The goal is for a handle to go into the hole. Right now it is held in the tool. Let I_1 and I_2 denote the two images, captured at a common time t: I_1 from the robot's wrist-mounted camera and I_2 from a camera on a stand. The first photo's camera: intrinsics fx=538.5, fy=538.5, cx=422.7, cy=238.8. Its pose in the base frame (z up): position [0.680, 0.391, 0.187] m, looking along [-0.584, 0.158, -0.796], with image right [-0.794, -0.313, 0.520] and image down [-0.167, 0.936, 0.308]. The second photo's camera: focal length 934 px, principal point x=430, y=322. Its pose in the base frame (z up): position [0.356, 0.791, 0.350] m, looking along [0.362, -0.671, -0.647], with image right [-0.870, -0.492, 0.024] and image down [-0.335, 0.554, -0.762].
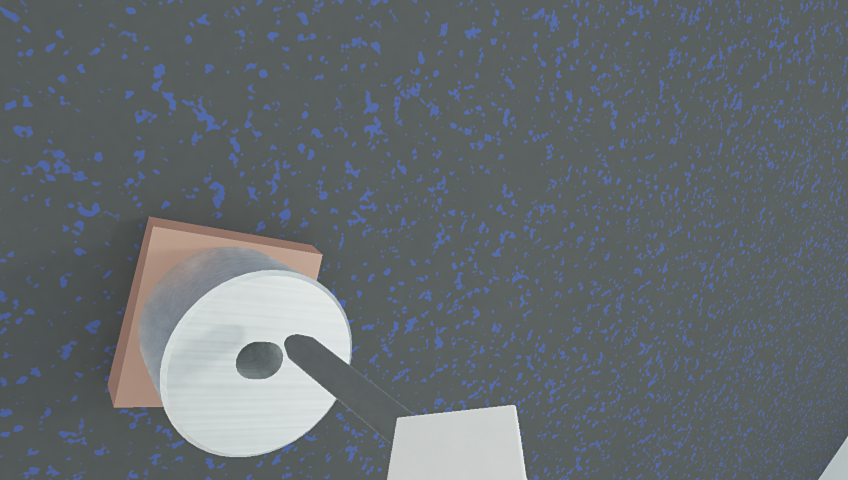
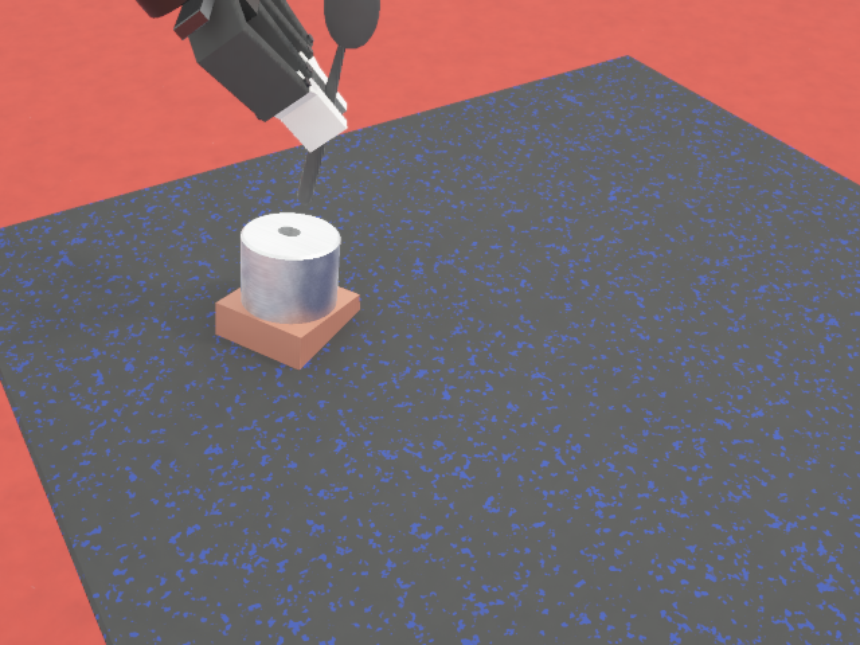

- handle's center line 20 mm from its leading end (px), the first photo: x=342, y=381
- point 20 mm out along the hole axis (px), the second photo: x=290, y=198
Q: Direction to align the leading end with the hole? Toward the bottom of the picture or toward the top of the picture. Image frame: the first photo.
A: down
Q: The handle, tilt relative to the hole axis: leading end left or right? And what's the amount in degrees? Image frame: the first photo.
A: left, 14°
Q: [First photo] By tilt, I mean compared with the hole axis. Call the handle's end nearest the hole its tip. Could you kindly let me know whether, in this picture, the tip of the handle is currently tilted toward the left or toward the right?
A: The tip is tilted toward the left.
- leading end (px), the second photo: x=303, y=202
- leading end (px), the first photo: x=292, y=340
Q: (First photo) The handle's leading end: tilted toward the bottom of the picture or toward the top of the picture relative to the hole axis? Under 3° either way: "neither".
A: up
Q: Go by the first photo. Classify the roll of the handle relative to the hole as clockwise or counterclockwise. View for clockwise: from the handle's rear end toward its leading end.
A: counterclockwise
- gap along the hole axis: 14.4 mm
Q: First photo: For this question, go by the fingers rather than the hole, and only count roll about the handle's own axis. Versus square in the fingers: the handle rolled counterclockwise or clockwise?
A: clockwise
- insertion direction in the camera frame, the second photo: [-0.10, 0.84, 0.53]
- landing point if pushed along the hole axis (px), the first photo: x=273, y=324
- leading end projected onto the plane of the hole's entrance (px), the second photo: x=302, y=225
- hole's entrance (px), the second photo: x=289, y=231
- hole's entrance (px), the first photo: x=260, y=360
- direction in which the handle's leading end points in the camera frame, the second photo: [-0.28, 0.62, 0.74]
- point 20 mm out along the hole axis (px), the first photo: x=286, y=387
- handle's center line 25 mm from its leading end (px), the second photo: x=311, y=168
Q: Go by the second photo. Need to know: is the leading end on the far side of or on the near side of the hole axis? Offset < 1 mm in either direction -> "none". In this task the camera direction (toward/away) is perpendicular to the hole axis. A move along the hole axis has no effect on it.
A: far side
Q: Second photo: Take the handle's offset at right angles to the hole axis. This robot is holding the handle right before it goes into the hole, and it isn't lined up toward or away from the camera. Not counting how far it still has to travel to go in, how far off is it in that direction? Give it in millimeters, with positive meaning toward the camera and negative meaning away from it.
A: -7.5 mm
